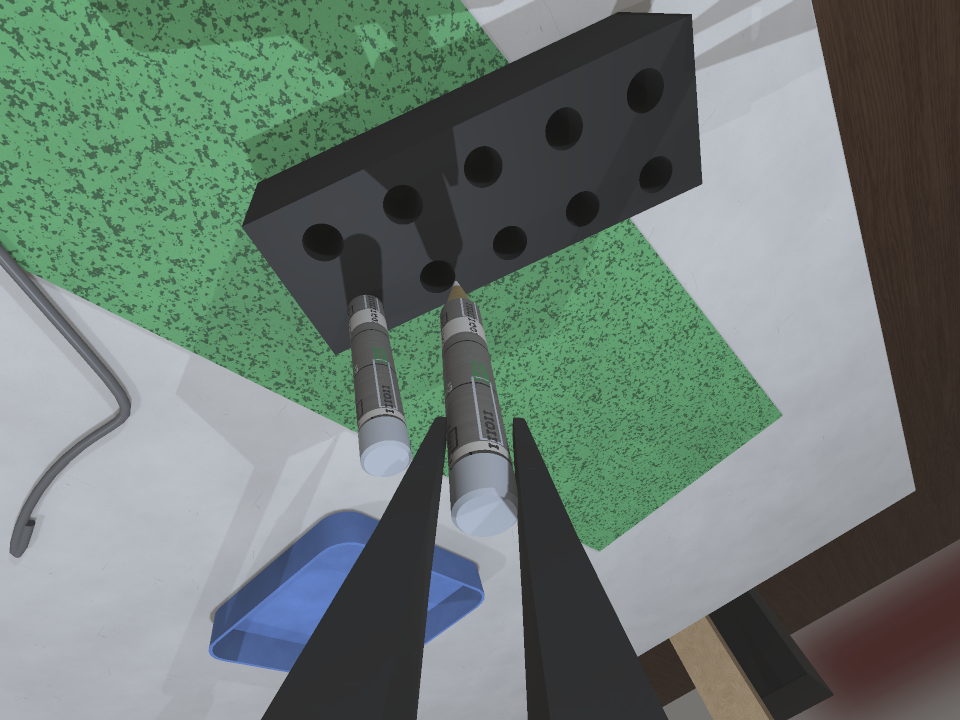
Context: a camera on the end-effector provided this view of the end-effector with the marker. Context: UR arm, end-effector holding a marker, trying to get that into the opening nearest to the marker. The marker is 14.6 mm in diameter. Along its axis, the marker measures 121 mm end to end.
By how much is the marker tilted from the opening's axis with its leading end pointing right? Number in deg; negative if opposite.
7.3
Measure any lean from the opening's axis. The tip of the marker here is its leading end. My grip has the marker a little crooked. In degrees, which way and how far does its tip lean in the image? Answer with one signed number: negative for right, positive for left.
-7.3°
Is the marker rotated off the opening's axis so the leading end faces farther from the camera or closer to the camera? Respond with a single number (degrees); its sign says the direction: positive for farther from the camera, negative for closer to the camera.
6.6
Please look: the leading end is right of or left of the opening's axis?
right
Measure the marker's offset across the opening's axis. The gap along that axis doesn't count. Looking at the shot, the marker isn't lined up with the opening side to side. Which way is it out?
Right
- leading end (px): [455, 282]
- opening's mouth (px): [437, 277]
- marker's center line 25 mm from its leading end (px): [459, 309]
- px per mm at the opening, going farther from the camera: 2.1
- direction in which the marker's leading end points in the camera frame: [-0.09, -0.53, 0.84]
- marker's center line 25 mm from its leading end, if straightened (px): [470, 312]
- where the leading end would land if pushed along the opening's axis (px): [452, 275]
